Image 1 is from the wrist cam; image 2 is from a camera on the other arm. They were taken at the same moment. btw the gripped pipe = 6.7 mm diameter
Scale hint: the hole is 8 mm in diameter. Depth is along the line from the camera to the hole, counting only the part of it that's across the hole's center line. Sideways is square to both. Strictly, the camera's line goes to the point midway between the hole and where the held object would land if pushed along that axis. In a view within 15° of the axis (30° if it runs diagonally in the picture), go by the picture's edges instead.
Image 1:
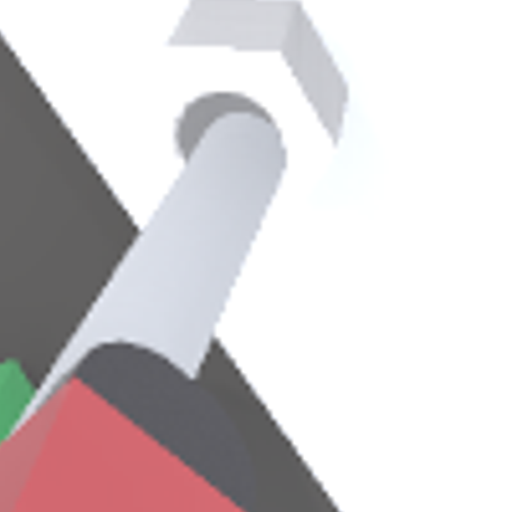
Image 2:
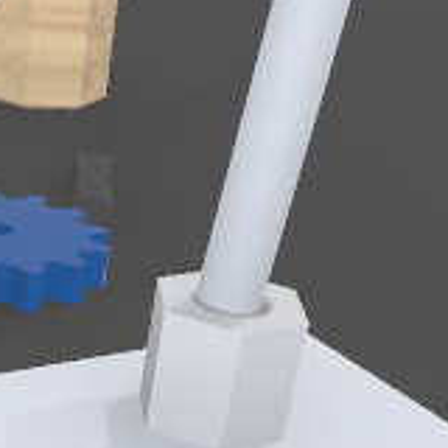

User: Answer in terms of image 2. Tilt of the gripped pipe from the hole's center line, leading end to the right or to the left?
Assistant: left
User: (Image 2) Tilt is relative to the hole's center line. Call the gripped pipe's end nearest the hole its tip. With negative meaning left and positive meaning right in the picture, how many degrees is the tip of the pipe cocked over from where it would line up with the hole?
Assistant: -5°
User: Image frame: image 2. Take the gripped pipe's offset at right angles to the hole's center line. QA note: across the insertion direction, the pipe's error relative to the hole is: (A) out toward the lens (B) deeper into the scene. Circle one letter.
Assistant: A
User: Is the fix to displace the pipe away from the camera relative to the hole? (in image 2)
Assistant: Yes
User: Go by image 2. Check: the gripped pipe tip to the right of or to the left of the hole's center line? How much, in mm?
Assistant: 0.4 mm left
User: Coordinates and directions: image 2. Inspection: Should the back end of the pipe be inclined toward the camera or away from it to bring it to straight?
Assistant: The back end should be inclined 2° toward the camera.
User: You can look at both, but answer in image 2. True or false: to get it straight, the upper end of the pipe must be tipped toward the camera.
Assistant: True
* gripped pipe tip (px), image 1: [244, 155]
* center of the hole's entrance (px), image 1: [227, 144]
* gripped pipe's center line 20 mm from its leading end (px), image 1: [193, 249]
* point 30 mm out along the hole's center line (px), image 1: [153, 336]
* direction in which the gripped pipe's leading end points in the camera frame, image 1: [0.03, -0.54, 0.84]
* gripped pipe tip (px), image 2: [227, 300]
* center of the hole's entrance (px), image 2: [231, 300]
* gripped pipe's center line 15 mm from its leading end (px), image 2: [268, 154]
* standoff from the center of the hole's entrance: 0.5 mm
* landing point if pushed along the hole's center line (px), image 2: [227, 304]
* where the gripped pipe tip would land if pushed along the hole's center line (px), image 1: [245, 153]
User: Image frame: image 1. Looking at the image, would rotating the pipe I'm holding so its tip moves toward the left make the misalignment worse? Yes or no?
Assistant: No
